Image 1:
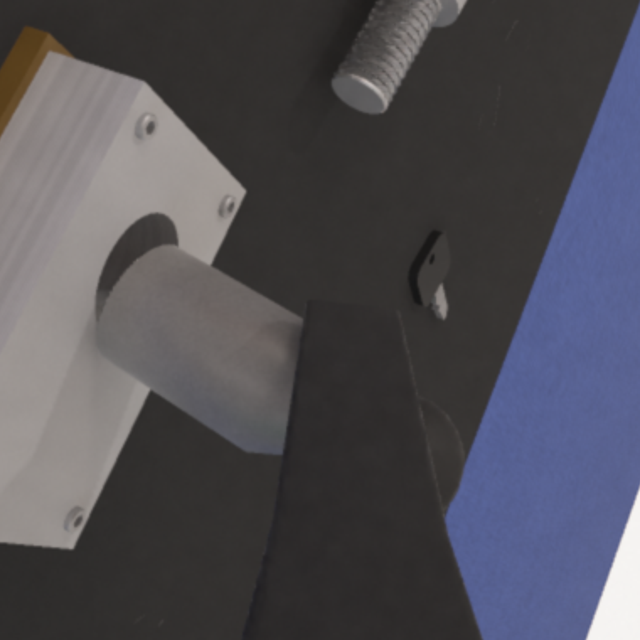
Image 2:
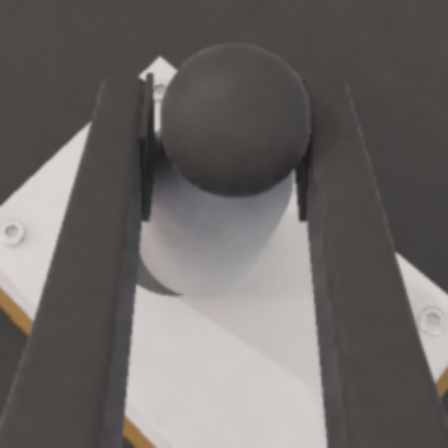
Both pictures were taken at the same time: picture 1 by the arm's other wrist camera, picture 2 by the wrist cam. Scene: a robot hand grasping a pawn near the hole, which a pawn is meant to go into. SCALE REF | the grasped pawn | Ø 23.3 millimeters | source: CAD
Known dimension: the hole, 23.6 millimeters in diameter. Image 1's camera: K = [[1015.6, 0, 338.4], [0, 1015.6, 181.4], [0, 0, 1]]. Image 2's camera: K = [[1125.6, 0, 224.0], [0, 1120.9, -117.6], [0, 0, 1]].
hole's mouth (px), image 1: [138, 275]
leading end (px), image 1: [141, 302]
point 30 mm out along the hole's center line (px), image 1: [284, 336]
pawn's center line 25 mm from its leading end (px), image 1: [253, 370]
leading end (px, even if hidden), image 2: [201, 230]
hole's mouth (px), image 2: [176, 229]
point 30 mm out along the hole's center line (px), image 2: [170, 160]
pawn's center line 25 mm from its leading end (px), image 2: [215, 185]
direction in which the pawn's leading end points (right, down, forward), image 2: [-0.10, 0.54, 0.83]
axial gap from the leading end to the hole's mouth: 1.6 mm
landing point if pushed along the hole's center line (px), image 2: [201, 233]
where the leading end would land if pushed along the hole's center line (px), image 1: [134, 299]
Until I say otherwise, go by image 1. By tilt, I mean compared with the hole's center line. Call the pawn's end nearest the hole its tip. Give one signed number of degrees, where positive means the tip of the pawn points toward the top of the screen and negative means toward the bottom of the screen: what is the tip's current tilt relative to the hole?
7.3
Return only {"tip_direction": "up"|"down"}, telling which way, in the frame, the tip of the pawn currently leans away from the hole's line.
{"tip_direction": "up"}
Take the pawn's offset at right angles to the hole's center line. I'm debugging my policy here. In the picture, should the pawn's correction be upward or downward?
Upward
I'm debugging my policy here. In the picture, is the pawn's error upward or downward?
Downward
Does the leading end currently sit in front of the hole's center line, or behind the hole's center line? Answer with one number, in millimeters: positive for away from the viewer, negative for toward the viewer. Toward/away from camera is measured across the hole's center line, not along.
2.1
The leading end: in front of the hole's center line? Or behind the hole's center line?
behind
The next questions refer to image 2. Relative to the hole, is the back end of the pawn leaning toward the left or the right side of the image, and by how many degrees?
Toward the right side, 5.5 degrees
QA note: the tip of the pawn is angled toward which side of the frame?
Left
